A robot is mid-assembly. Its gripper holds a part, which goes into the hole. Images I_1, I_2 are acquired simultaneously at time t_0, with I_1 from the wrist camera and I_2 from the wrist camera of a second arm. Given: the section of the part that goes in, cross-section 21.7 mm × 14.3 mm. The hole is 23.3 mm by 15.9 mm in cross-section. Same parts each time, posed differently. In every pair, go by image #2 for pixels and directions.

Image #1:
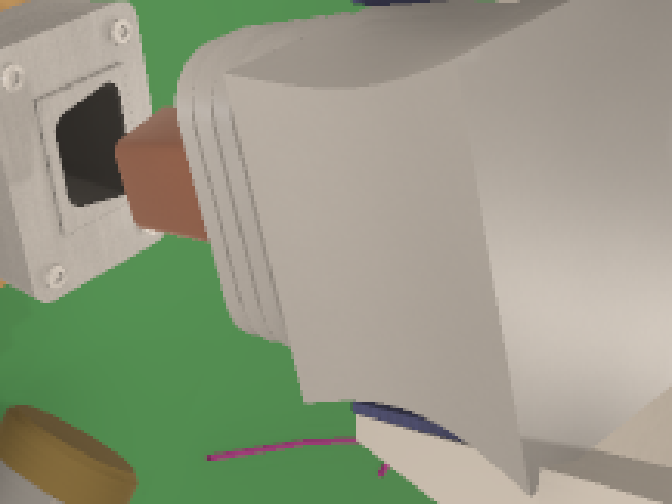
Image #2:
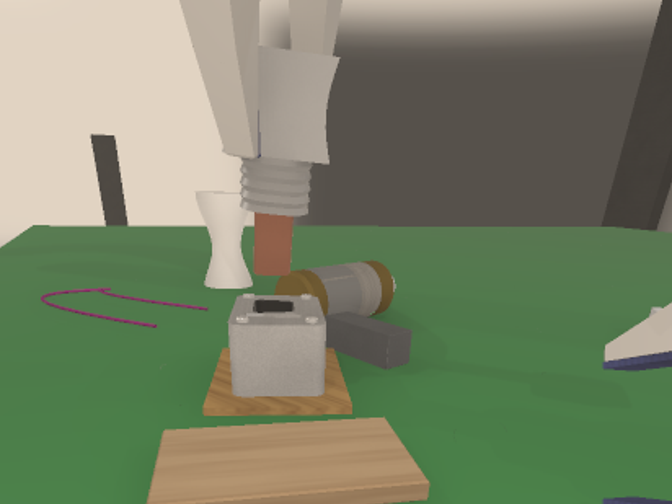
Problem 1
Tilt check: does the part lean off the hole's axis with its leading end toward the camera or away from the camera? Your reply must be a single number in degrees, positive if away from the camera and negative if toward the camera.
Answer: 9
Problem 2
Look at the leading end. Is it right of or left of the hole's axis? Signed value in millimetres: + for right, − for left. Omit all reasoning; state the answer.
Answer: 0

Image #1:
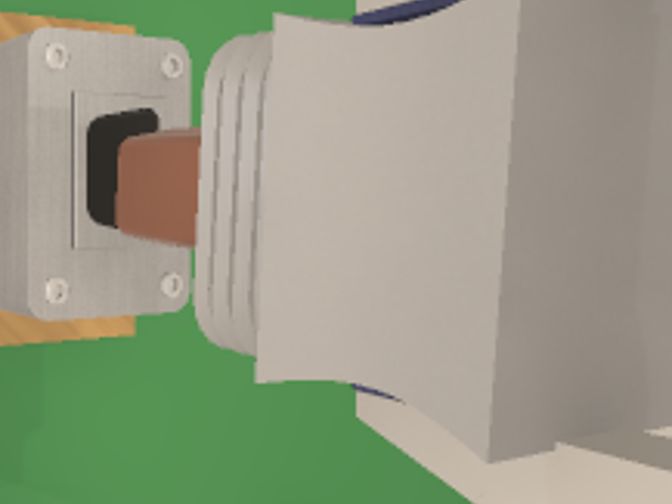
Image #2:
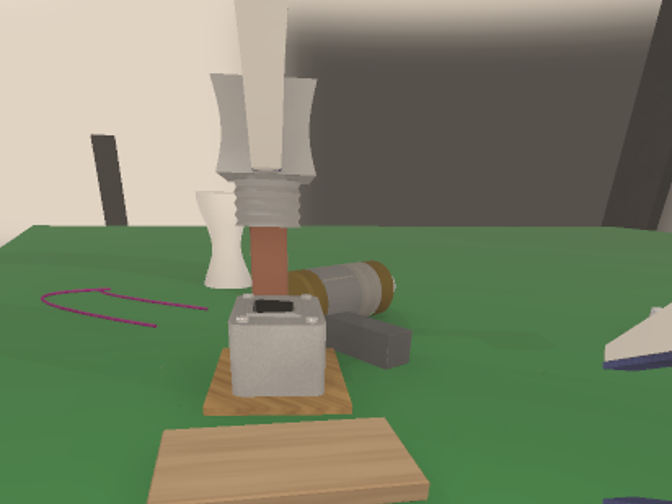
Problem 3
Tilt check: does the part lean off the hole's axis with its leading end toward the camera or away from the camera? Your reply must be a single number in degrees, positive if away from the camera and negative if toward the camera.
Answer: -4
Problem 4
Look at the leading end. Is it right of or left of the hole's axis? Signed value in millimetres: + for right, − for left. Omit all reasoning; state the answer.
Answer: -1

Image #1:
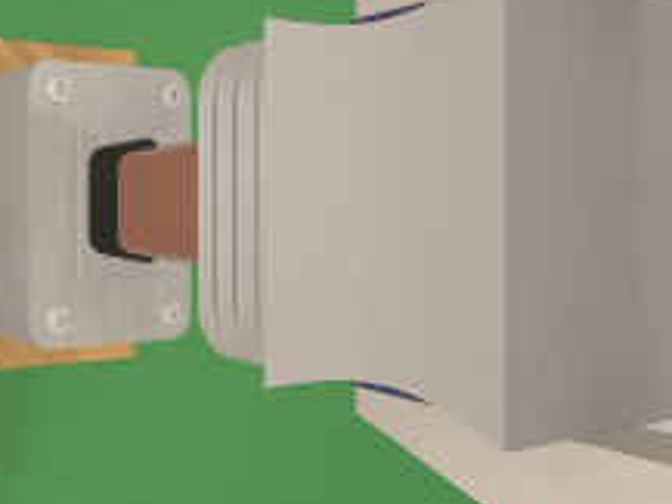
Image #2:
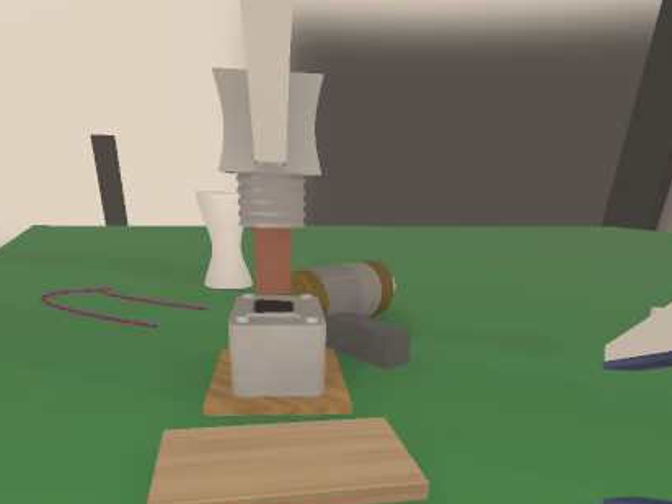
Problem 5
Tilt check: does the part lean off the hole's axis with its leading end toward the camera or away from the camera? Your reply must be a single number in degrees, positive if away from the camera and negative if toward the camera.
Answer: 0
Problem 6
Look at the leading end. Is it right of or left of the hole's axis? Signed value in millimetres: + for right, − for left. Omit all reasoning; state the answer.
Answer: 0
